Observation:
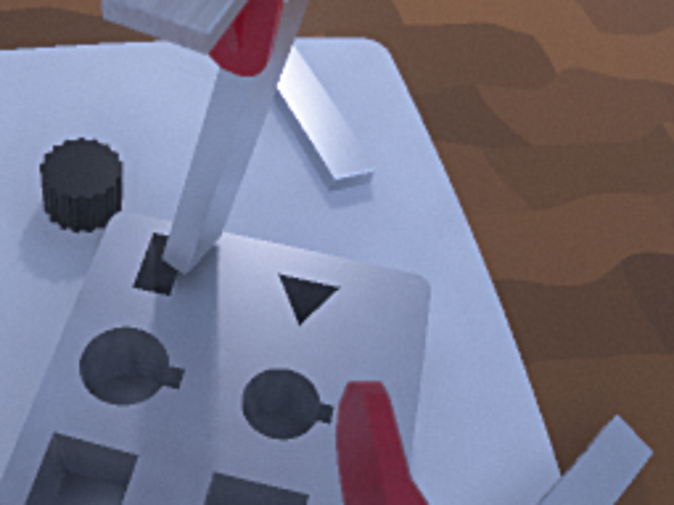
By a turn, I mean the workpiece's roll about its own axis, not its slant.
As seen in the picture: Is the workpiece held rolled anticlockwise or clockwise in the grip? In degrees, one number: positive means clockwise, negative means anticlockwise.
+8
